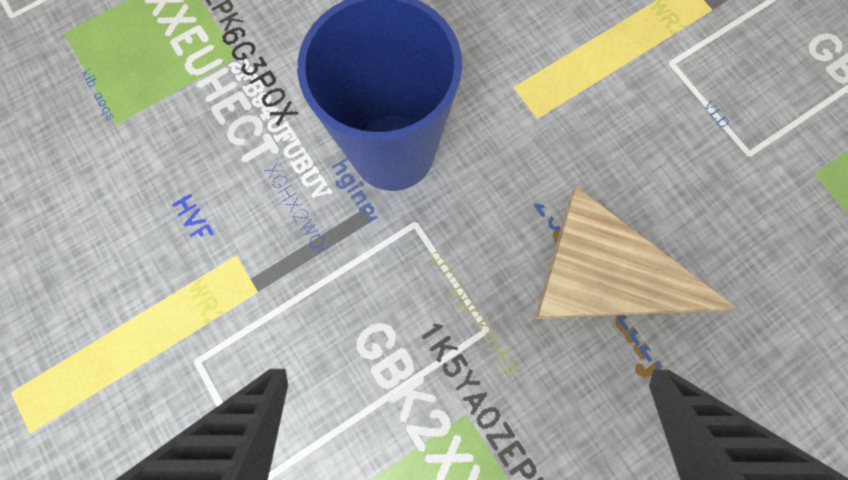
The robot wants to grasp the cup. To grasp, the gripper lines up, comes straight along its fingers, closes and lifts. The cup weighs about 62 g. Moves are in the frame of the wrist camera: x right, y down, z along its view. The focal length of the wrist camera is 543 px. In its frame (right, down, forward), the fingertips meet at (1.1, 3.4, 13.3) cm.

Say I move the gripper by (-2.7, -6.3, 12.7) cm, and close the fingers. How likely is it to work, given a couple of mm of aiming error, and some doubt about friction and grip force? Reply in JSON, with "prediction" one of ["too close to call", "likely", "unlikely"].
{"prediction": "unlikely"}

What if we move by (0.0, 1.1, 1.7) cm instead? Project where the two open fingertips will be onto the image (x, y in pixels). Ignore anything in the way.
(302, 399) and (625, 400)
